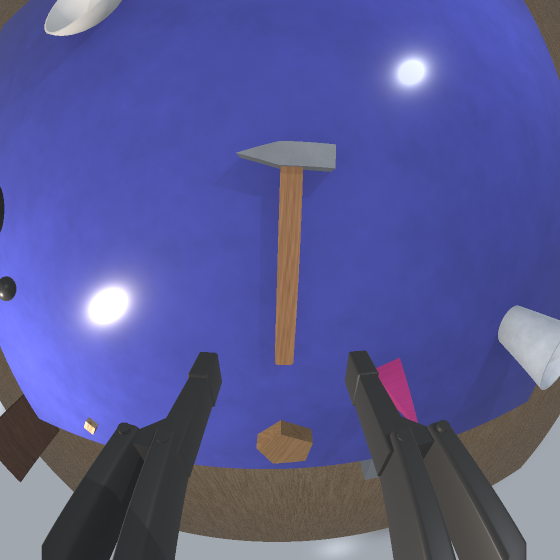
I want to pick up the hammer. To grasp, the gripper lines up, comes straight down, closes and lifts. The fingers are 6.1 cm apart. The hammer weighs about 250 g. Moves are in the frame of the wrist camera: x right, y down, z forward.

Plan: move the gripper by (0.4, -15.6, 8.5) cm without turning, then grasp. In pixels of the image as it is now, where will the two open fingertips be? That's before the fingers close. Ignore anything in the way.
(251, 151) and (320, 150)

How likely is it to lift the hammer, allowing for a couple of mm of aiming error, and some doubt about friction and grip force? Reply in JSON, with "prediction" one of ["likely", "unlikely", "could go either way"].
{"prediction": "unlikely"}

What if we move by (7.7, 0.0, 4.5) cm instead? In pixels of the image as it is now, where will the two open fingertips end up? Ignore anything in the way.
(351, 343) and (428, 337)

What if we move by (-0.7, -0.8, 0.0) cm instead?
(205, 351) and (333, 352)

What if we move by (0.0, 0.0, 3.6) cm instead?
(233, 348) and (331, 348)

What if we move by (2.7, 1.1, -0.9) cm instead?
(276, 398) and (402, 388)
